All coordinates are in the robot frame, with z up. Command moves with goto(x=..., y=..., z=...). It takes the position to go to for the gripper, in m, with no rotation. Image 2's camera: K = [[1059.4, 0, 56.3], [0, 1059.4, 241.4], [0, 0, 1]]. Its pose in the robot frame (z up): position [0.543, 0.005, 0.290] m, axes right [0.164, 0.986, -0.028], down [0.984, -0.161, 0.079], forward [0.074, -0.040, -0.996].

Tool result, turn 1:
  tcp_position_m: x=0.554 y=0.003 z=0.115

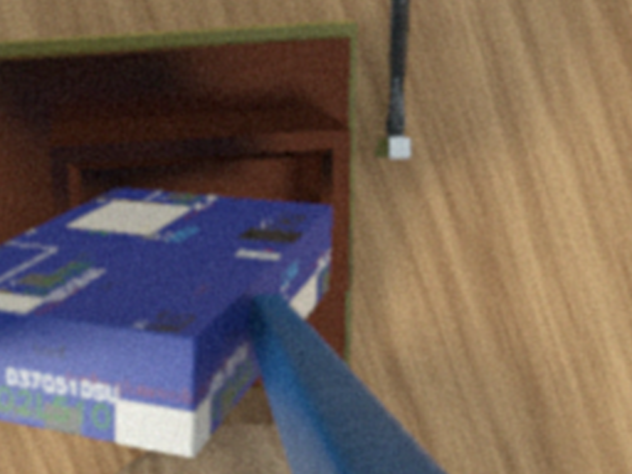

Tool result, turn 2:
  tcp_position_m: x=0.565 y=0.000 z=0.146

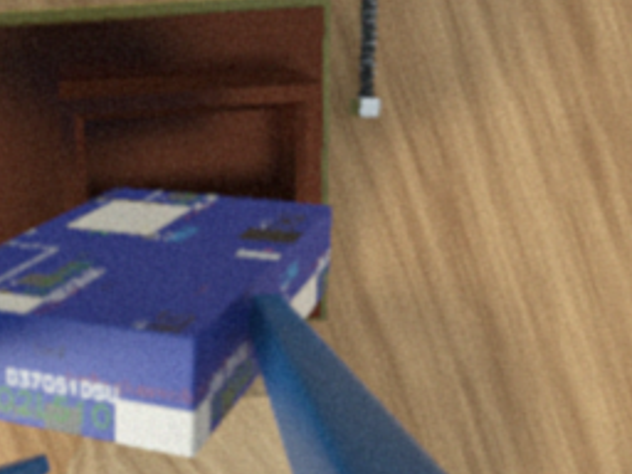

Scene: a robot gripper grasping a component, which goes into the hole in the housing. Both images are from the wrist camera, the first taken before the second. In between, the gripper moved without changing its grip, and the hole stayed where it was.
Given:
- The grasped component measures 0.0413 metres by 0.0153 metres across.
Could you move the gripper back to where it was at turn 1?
goto(x=0.554, y=0.003, z=0.115)
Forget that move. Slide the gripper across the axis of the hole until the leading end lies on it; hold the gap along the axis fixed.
goto(x=0.562, y=0.000, z=0.147)
